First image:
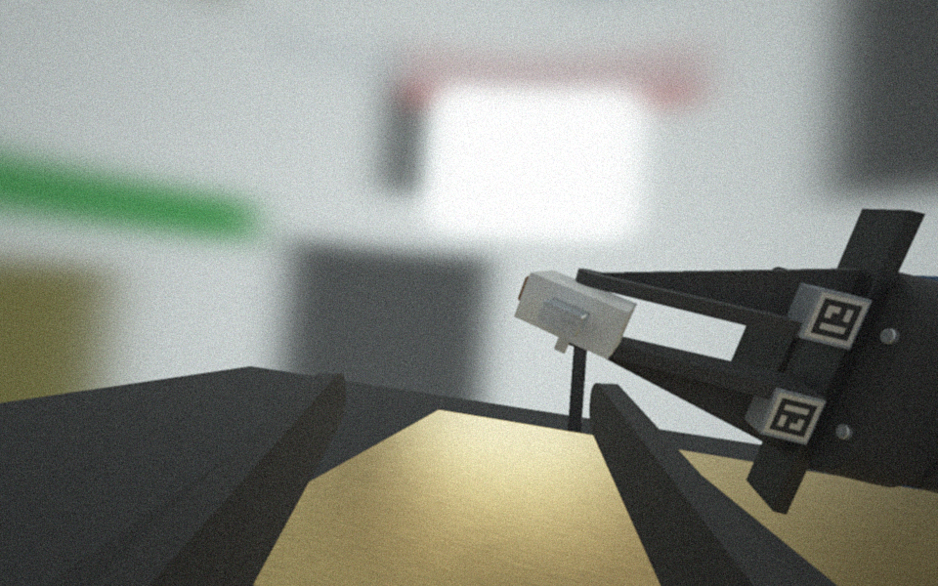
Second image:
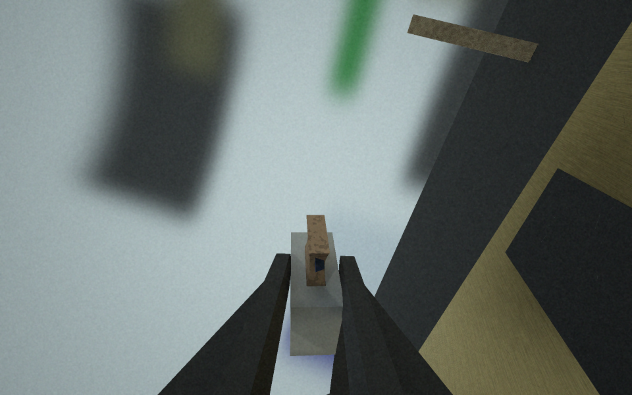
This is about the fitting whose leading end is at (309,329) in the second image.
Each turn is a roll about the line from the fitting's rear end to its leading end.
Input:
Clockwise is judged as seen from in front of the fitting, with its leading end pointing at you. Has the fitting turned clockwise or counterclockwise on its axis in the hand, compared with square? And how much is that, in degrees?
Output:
clockwise, 5 degrees
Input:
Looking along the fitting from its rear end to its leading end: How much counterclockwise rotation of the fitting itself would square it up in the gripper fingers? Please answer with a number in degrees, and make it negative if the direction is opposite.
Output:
-5
